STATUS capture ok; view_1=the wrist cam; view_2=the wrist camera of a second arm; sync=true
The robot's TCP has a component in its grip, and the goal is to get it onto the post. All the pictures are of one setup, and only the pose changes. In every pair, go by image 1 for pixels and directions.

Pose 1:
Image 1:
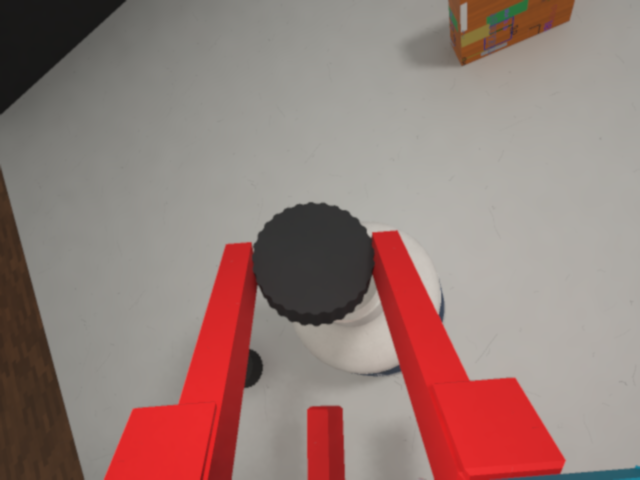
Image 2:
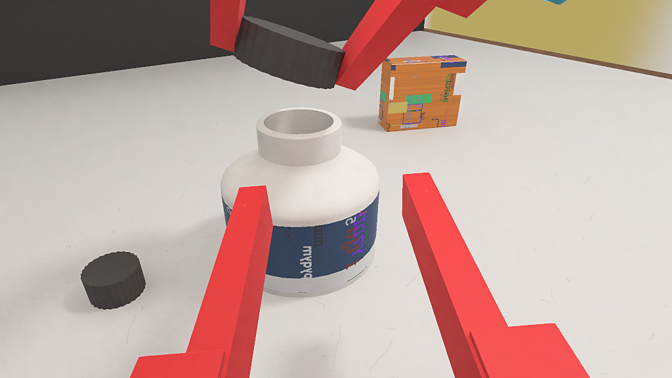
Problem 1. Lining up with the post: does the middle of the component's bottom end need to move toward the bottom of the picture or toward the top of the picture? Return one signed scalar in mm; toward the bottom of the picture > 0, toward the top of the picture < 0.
-4

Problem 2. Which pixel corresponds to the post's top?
(343, 277)

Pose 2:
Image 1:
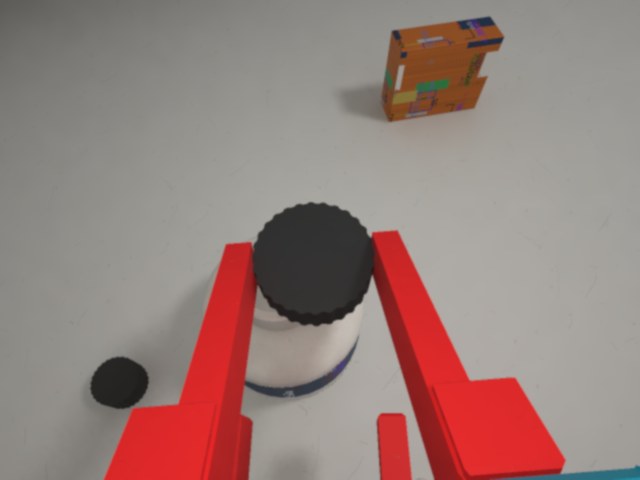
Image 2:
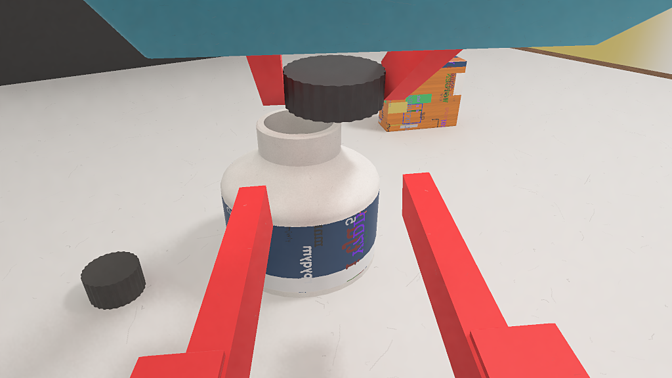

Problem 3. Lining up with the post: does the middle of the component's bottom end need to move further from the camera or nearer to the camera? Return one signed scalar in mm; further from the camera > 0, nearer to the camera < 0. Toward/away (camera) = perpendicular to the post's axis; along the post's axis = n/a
+7

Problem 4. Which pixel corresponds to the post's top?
(276, 275)

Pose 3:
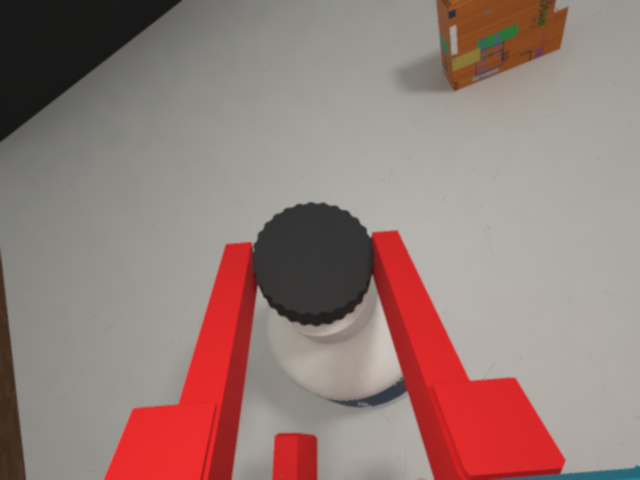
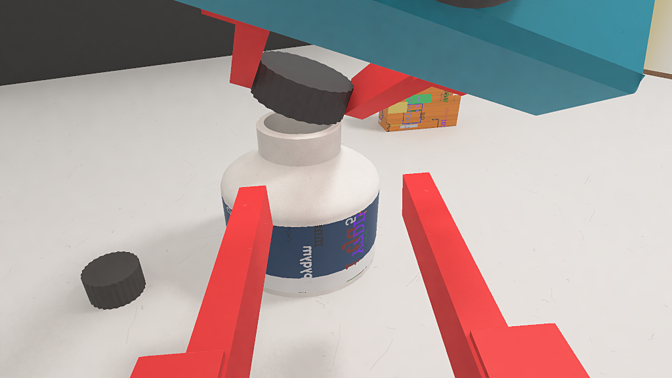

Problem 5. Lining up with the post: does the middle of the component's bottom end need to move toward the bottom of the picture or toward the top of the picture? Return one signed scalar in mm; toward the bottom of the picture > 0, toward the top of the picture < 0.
+5

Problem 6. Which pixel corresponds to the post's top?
(321, 287)
